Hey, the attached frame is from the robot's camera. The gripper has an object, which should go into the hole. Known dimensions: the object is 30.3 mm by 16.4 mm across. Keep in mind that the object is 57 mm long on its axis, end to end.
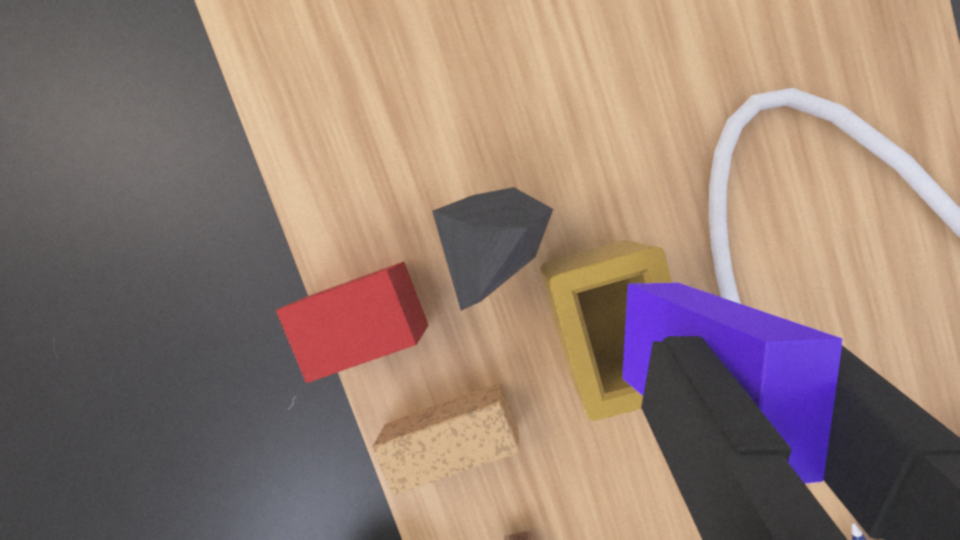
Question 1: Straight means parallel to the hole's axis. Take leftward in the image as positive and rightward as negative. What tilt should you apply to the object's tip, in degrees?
-11°

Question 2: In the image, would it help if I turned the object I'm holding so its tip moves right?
Yes

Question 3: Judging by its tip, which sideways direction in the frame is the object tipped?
Left

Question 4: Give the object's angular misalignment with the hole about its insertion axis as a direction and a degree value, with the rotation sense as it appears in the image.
clockwise 17 deg

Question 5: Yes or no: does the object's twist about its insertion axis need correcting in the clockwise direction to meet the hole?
No

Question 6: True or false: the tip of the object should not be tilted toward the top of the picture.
True

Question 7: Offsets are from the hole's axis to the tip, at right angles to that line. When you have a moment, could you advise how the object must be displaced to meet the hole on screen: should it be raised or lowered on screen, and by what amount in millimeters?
Lowered, 4.4 mm

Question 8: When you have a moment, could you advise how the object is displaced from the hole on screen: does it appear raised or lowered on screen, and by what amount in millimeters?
Raised, 4.4 mm

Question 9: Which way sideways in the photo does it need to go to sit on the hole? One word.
left
